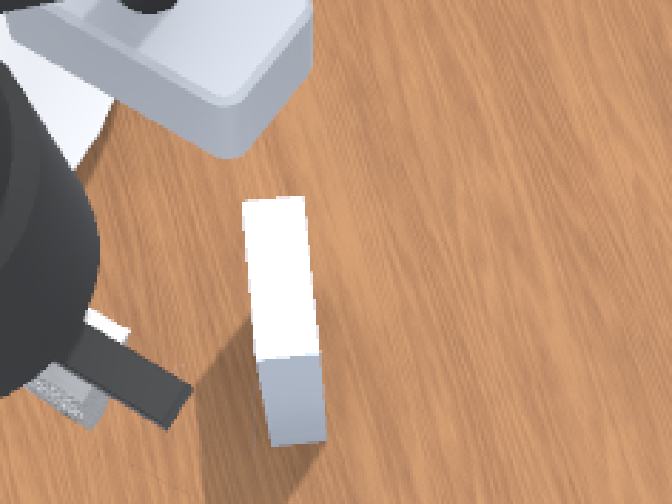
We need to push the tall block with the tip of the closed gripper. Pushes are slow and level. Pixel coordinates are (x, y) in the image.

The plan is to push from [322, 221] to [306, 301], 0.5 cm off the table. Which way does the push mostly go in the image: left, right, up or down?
down

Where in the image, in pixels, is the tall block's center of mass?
[286, 326]

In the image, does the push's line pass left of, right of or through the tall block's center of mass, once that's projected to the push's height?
Through it

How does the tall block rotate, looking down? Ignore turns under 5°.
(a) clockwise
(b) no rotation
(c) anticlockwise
b
